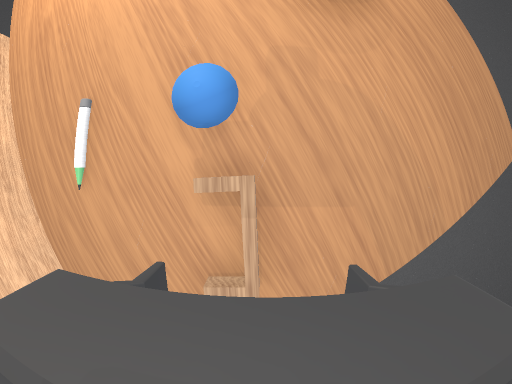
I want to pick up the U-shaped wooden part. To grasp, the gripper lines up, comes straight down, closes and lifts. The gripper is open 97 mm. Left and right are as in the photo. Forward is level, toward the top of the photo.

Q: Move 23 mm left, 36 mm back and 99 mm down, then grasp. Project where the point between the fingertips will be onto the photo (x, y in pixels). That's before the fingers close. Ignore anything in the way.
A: (233, 271)

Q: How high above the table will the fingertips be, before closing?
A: 37 mm

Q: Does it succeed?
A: No

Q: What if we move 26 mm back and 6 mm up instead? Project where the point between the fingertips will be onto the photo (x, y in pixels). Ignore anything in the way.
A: (256, 330)

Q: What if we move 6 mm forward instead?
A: (256, 276)
